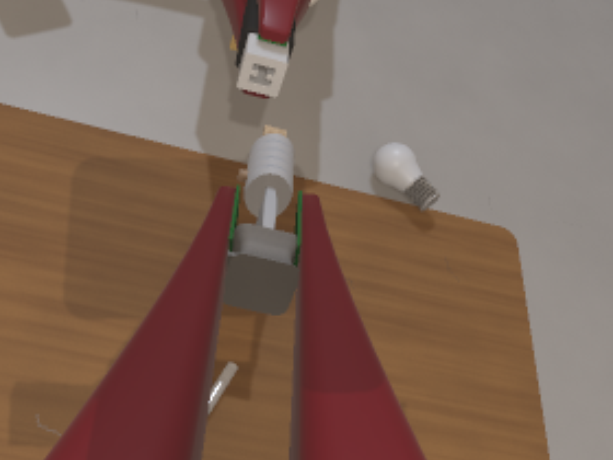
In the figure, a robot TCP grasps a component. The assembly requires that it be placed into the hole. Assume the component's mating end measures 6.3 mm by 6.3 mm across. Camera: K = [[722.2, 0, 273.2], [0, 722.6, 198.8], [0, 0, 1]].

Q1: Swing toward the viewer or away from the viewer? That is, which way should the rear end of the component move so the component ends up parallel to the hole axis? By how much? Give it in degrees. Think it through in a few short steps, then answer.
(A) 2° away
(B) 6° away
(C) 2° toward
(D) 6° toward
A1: If it were straight, the component would be seen about 39° from end-on
It's seen about 33° from end-on
Its rear end leans 39 - 33 = 6° toward the viewer, so its tip points away from the viewer
=> B
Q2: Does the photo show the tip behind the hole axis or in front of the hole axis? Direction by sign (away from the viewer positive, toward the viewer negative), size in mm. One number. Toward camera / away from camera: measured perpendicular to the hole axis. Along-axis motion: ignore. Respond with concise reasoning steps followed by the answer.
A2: Tip at (273, 136), hole at (261, 75)
Gap along the axis ≈ 25.8 mm
Pushed straight in, it lands at (277, 83)
Its miss has a component of 5.7 px away from the viewer
Scale that way ≈ 2.8 px/mm
Offset = 5.7 / 2.8 = 2.0 mm
=> 2.0
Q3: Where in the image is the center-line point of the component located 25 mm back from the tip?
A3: (268, 191)
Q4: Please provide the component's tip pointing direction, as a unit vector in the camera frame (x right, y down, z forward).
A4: [0.05, -0.61, 0.79]
